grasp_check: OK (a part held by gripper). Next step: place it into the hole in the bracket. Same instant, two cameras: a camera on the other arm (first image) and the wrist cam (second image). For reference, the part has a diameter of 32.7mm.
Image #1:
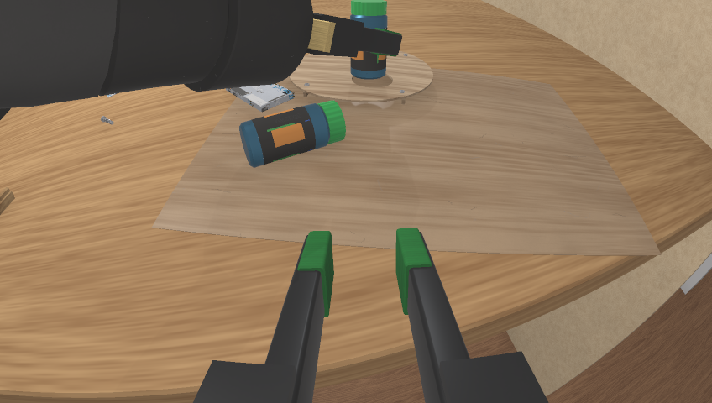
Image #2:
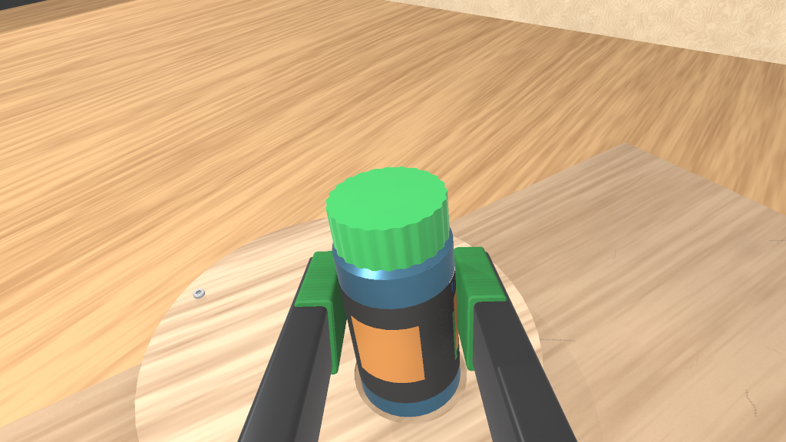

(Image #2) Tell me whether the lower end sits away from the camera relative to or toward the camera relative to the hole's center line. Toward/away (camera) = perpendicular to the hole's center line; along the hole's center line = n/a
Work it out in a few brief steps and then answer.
Image #2: lower end at (410, 376), hole at (410, 370)
Image #1: lower end at (368, 74), hole at (372, 79)
Let g be the gap along the axis, d the offset away from image #2's camera, and s the offset to the right in image #2
s ≈ 0.2 mm
In image #2 it looks -1.9 mm out along the axis: 0.56 g + 0.83 d = -1.9
In image #1 it looks 3.9 mm out along the axis: 0.91 g + 0.33 d - 0.24 s = 3.9
Solving: g = 6.8 mm, d = -6.9 mm
Final answer: Toward
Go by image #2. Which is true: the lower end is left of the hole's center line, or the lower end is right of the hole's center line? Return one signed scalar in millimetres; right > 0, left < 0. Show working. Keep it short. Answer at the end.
Lower end at (410, 376), hole at (410, 370)
Gap along the axis ≈ 6.8 mm
Pushed straight in, it lands at (411, 388)
Its miss has a component of 0.5 px right
Scale that way ≈ 2.89 px/mm
Offset = 0.5 / 2.89 = 0.2 mm
Final answer: 0.2
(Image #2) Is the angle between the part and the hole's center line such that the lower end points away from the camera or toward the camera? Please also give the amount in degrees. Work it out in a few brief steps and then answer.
Lower end at (410, 376)
50 mm back along its center line: (394, 257)
If it were straight, that would be at (409, 267)
The difference has a component of 10.7 px away from the camera
At about 2.55 px/mm, that's 10.7 / 2.55 = 4.2 mm
Its rear end leans asin(4.2 / 50) = 5° that way, so its lower end points toward the camera
Final answer: Toward, 5°
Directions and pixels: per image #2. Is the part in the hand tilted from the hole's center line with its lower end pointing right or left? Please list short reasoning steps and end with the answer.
Lower end at (410, 376)
50 mm back along its center line: (394, 257)
If it were straight, that would be at (409, 267)
The difference has a component of 15.0 px left
At about 3.67 px/mm, that's 15.0 / 3.67 = 4.1 mm
Its rear end leans asin(4.1 / 50) = 5° that way, so its lower end points right
Final answer: Right
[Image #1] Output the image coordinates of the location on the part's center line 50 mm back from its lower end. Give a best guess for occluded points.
(368, 22)
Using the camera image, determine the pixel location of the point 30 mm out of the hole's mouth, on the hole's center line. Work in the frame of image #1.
(373, 49)
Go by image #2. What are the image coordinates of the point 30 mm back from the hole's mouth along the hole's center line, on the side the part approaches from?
(409, 313)
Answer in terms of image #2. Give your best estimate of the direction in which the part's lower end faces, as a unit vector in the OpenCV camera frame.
[0.12, 0.84, 0.53]
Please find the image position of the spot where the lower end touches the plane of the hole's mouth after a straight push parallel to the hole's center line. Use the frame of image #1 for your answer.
(368, 81)
